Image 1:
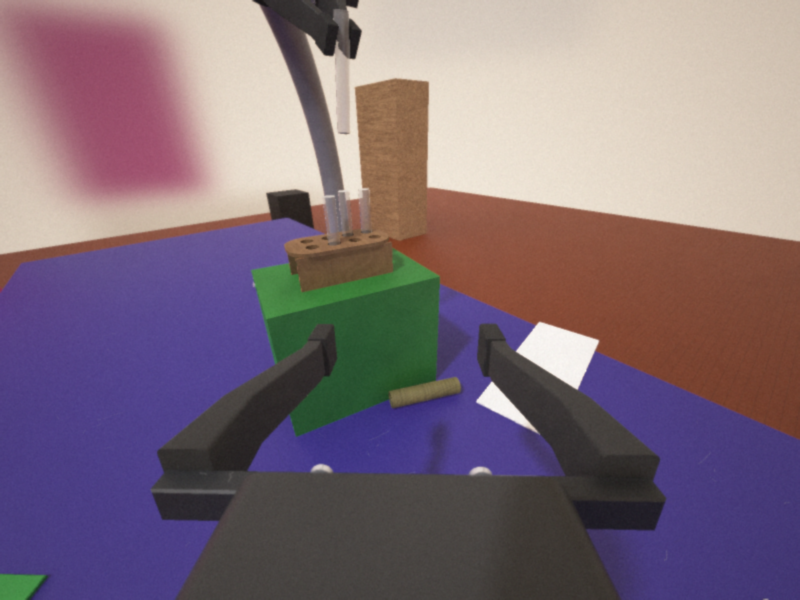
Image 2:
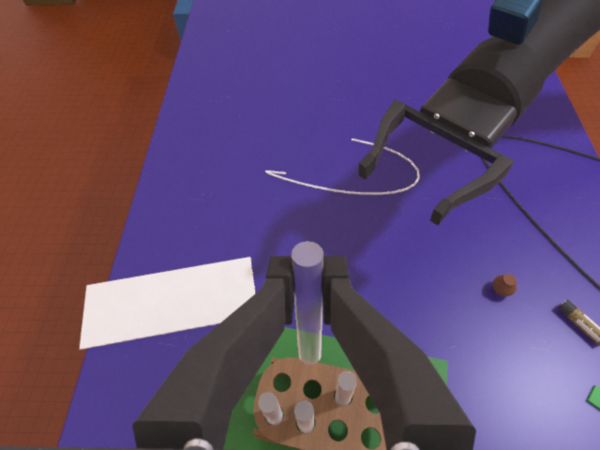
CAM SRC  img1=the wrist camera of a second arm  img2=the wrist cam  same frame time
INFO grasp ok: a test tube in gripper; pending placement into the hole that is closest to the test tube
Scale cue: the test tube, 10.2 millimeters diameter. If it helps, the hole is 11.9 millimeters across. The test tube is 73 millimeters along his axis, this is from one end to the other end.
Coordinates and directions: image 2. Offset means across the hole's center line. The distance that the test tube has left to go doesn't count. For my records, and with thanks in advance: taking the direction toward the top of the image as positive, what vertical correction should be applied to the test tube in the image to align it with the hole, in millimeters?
+4 mm

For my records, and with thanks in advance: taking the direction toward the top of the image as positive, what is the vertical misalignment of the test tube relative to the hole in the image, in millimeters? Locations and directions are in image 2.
-4 mm

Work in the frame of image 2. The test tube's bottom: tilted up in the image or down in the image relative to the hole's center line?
down

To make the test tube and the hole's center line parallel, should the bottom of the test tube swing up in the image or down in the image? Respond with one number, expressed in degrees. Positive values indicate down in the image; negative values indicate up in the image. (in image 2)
-9

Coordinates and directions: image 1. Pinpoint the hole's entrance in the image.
[355, 239]

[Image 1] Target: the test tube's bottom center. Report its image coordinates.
[343, 133]

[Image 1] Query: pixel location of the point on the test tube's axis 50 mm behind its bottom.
[342, 54]

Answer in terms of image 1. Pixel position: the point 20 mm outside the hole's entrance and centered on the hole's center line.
[353, 217]

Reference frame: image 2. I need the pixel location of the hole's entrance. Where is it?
[312, 389]

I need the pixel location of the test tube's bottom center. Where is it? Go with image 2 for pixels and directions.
[309, 354]

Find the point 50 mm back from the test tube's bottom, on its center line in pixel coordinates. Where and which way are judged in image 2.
[308, 293]

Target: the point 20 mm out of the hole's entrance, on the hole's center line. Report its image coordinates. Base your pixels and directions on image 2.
[312, 381]

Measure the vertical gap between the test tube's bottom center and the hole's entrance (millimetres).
86 mm

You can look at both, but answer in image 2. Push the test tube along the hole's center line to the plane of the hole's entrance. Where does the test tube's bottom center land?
[311, 395]

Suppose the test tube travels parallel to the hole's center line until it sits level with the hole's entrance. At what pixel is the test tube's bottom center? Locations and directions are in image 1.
[353, 239]

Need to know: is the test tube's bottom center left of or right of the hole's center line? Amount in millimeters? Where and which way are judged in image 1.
left, 1 mm

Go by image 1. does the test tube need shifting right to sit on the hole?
yes
